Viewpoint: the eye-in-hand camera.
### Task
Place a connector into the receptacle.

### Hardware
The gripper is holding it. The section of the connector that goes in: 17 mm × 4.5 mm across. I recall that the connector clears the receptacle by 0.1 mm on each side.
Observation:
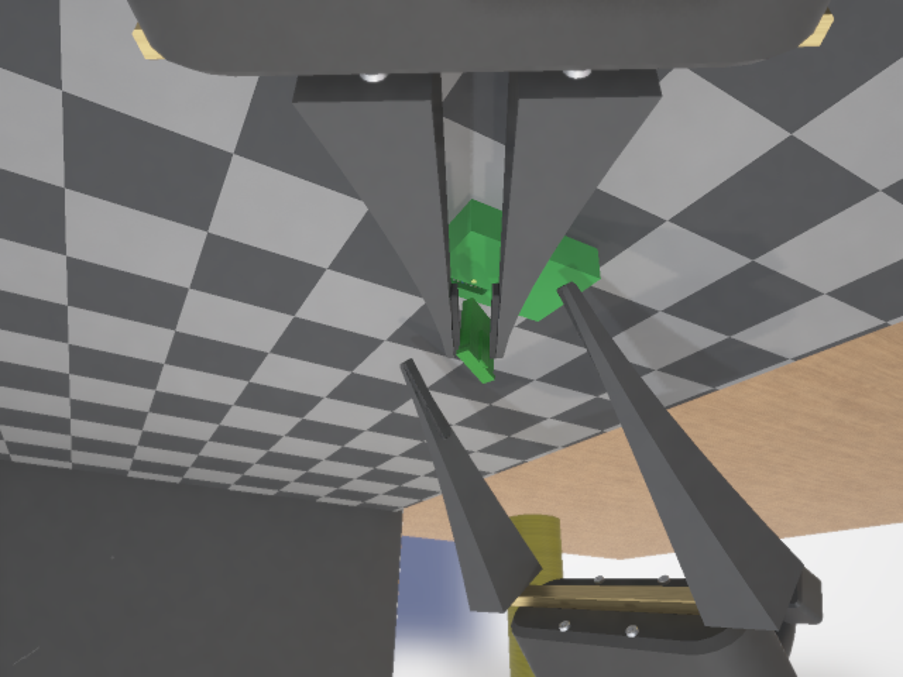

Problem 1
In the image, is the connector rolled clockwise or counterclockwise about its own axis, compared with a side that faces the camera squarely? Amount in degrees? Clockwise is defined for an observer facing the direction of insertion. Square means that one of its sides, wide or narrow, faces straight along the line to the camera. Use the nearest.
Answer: counterclockwise, 33°
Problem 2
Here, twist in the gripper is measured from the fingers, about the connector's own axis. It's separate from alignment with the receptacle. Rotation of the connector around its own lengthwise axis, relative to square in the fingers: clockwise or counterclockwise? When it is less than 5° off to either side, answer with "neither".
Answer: counterclockwise
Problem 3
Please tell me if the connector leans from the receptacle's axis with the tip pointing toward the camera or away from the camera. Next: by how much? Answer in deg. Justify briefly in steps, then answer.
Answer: Tip at [479, 312]
20 mm back along its center line: [476, 351]
If it were straight, that would be at [478, 359]
The difference has a component of 6.2 px toward the camera
At about 1.17 px/mm, that's 6.2 / 1.17 = 5.3 mm
Its rear end leans asin(5.3 / 20) = 15° that way, so its tip points away from the camera
=> away, 15°
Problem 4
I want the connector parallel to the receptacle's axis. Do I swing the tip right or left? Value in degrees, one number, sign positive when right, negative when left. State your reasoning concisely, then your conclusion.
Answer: Tip at [479, 312]
20 mm back along its center line: [476, 351]
If it were straight, that would be at [478, 359]
The difference has a component of 2.2 px left
At about 2.72 px/mm, that's 2.2 / 2.72 = 0.8 mm
Its rear end leans asin(0.8 / 20) = 2° that way, so its tip points right
=> -2
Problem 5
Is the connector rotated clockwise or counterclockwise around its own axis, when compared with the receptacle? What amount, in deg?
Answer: clockwise, 28°
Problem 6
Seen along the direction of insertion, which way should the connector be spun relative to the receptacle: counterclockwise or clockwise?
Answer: It should be spun counterclockwise.
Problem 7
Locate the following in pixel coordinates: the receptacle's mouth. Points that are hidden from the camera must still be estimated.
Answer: [467, 286]
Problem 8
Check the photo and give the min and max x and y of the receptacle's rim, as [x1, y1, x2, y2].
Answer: [445, 277, 488, 295]
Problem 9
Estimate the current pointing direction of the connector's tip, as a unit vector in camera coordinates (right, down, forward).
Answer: [0.07, -0.74, 0.67]
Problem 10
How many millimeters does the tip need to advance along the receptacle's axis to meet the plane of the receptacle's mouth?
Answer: 12.0 mm
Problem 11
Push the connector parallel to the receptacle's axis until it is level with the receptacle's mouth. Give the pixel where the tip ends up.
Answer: [479, 286]
